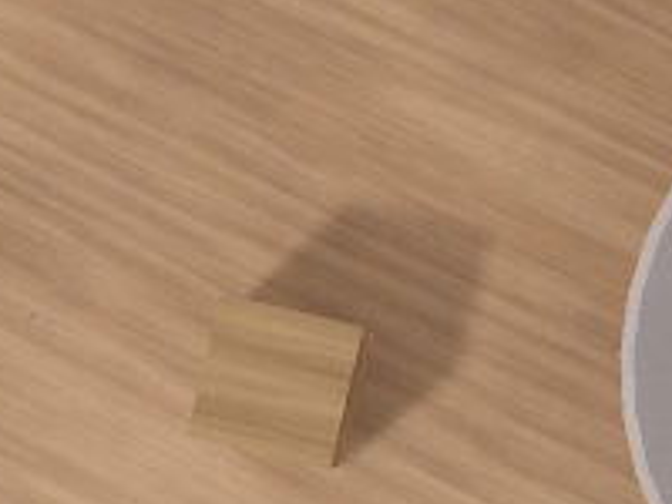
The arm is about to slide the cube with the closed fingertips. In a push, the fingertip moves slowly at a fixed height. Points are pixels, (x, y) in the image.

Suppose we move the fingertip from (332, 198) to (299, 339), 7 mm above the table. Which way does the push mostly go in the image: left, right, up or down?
down

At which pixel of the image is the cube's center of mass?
(283, 382)

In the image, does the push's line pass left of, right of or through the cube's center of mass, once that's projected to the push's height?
Through it

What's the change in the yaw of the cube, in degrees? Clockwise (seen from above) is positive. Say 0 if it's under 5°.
0
